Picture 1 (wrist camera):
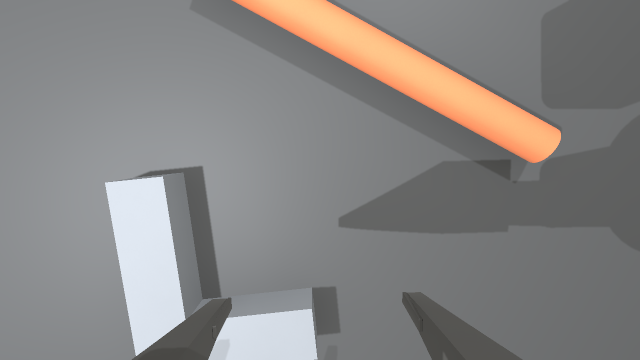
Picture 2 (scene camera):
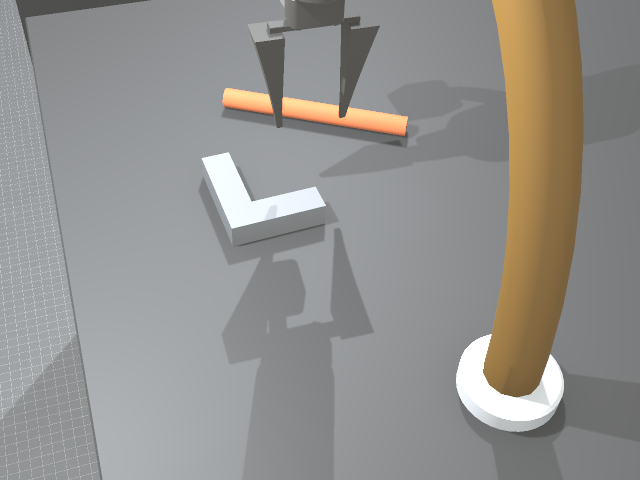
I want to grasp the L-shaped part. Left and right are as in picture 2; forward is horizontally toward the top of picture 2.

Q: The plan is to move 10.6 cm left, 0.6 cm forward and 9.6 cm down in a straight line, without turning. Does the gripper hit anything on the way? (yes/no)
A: yes
